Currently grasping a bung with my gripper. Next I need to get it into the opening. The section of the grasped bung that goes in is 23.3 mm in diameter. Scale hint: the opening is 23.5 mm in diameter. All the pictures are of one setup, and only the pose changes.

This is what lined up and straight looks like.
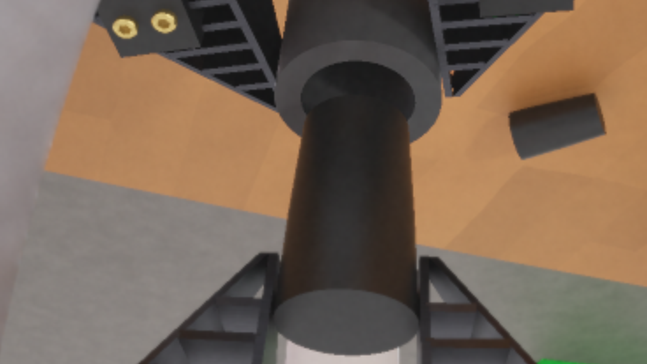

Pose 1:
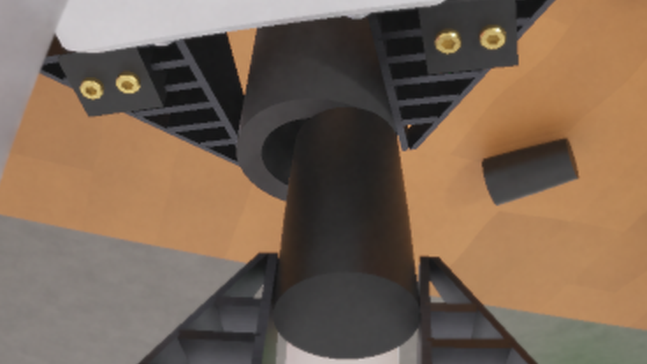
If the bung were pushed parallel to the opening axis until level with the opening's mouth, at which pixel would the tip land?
[347, 133]

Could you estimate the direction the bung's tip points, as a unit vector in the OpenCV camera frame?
[-0.04, -0.71, 0.70]

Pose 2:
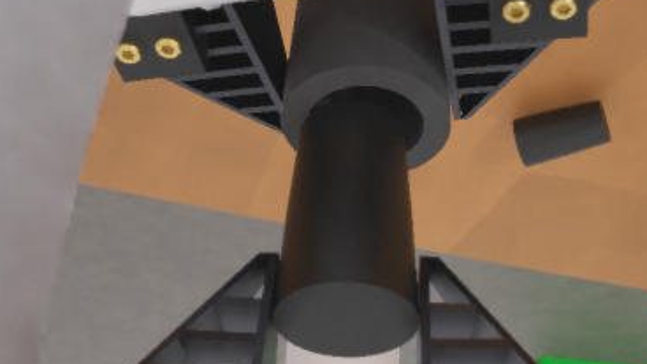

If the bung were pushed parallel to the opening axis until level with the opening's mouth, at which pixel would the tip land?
[352, 128]

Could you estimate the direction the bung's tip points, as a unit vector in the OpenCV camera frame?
[0.00, -0.77, 0.64]

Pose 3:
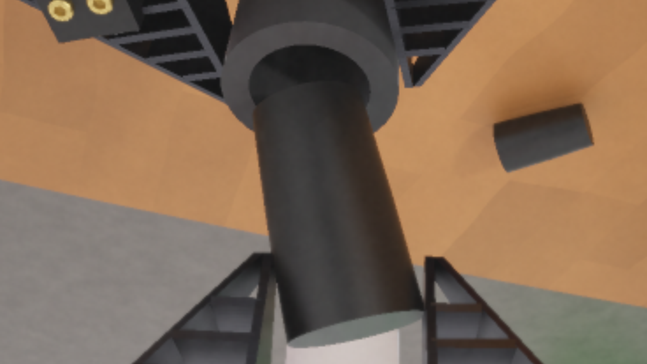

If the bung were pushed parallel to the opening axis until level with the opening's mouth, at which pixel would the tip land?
[309, 90]

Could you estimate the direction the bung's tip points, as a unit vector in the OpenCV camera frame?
[-0.23, -0.93, 0.29]

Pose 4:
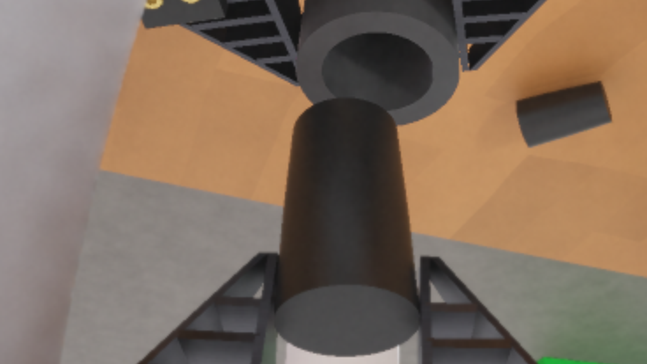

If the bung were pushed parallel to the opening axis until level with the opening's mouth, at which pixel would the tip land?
[348, 81]

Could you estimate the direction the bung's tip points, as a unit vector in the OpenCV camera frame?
[-0.04, -0.79, 0.61]

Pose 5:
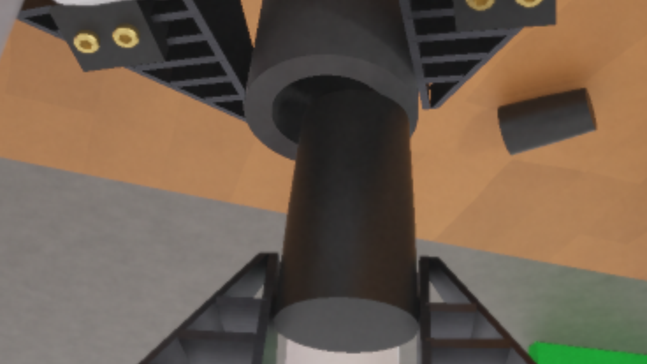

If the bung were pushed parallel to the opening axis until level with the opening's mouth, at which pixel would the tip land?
[356, 119]

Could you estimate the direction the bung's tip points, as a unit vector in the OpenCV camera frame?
[0.02, -0.85, 0.52]
